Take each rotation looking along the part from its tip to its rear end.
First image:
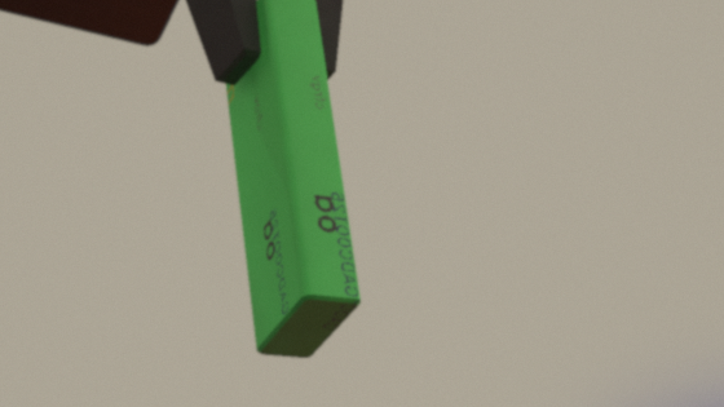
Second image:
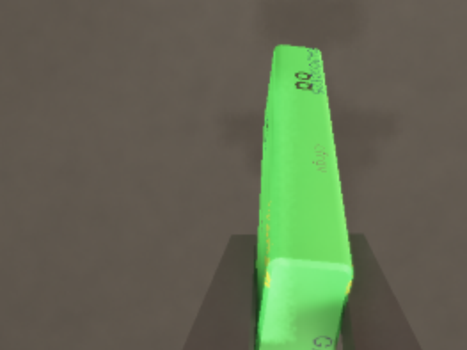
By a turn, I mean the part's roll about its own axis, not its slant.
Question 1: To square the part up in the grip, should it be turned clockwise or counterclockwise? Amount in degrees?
clockwise, 8 degrees
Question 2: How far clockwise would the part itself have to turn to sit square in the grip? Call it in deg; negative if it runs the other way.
8
